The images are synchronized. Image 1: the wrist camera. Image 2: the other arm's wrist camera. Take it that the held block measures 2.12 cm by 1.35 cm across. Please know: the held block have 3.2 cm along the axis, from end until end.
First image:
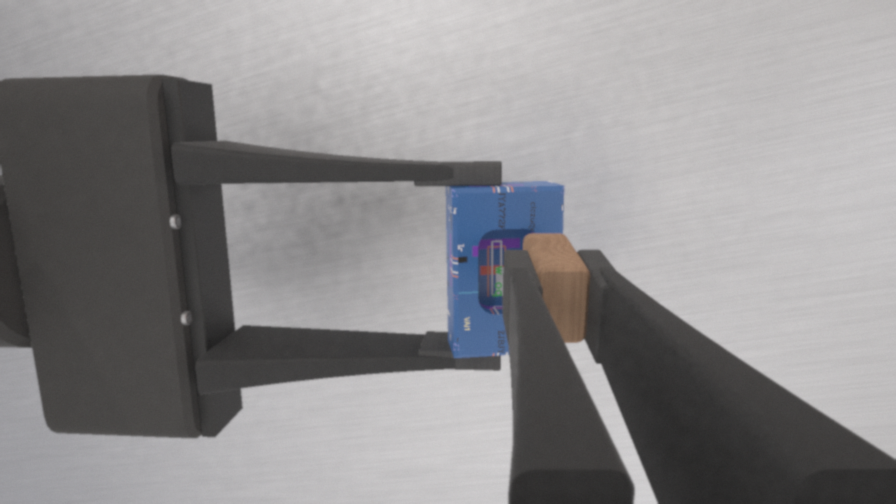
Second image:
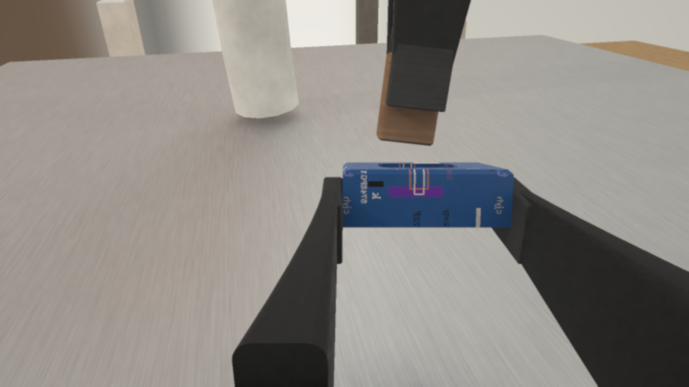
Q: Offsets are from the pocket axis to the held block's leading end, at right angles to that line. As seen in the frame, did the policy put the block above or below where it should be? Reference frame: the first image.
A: Above

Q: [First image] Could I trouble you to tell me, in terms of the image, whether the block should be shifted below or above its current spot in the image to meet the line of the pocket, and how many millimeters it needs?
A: Below, 3.9 mm

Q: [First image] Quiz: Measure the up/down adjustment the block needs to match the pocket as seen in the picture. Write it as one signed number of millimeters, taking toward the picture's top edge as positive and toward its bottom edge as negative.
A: -3.9 mm

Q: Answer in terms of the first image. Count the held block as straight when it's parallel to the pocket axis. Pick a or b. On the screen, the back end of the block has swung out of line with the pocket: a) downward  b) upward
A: a

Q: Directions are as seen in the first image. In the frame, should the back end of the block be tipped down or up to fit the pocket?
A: up

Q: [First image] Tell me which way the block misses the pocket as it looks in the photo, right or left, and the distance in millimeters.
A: Right, 8.8 millimeters

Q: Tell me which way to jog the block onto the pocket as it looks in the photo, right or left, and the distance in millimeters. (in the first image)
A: Left, 8.8 millimeters

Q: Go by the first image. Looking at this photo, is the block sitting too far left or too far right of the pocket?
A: It's sitting too far right.

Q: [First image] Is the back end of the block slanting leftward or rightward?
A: It slants leftward.

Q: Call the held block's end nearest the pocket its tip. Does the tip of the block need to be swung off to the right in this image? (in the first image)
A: No.

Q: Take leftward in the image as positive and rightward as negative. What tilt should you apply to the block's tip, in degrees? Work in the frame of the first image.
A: 7°
